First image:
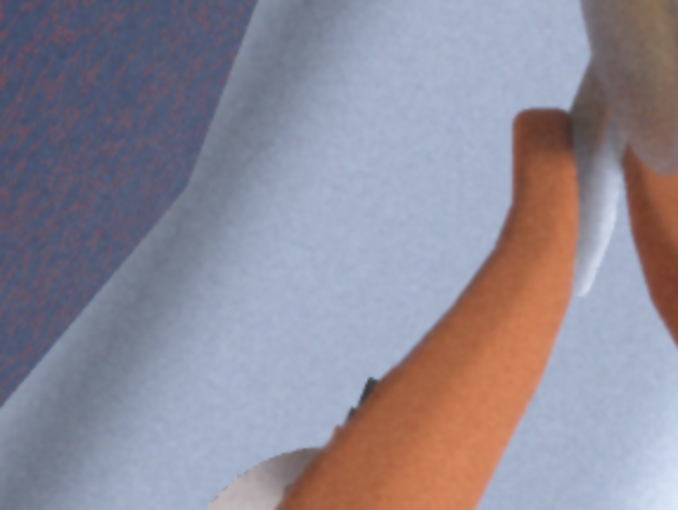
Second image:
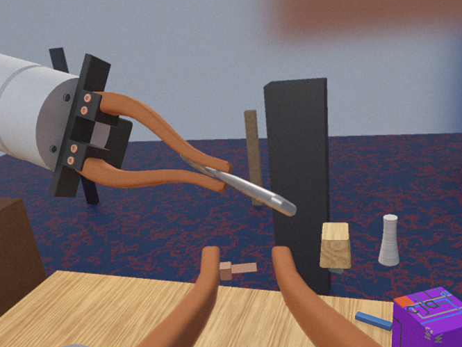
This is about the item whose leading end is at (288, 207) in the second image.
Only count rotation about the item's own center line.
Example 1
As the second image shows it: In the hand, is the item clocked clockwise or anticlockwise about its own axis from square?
Clockwise

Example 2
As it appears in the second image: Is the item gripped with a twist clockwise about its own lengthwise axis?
Yes

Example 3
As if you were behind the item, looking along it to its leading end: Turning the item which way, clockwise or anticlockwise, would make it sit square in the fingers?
Clockwise
